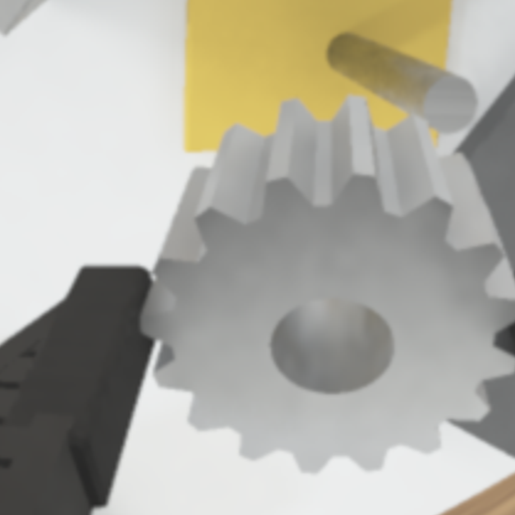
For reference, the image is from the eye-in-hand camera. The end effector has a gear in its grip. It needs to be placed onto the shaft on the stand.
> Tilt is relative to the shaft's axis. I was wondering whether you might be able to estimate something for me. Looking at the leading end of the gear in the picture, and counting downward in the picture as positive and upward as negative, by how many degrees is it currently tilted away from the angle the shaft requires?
-7°

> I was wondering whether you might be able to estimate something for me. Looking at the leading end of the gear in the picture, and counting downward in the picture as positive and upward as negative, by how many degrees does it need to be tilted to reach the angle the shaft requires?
+7°

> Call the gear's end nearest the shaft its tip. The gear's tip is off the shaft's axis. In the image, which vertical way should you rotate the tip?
Down

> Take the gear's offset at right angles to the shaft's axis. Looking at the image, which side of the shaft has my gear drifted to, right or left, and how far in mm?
Left, 32.4 mm

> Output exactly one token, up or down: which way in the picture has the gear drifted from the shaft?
down

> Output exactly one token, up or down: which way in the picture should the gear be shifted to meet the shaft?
up

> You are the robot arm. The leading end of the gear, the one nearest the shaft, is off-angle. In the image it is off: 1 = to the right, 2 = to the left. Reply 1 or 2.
1

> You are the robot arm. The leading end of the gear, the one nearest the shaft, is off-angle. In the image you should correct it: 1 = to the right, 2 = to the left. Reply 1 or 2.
2
